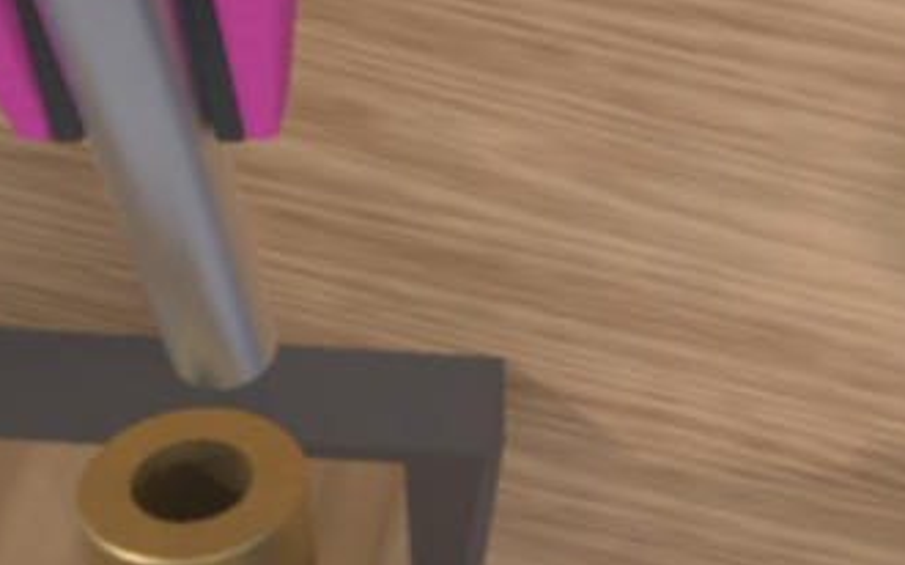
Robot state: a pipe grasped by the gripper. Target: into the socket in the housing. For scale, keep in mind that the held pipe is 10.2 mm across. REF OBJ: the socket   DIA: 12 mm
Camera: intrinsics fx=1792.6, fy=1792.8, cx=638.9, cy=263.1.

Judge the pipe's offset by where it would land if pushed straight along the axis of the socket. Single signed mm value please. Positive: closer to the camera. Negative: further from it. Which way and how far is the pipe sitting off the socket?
-1

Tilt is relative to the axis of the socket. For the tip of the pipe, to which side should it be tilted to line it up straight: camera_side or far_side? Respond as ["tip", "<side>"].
["tip", "camera_side"]

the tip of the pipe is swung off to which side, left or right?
right

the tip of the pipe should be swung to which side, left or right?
left

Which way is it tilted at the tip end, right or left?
right

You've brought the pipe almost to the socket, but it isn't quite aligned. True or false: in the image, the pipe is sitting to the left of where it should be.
False

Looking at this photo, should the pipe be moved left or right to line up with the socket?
It should be moved left.
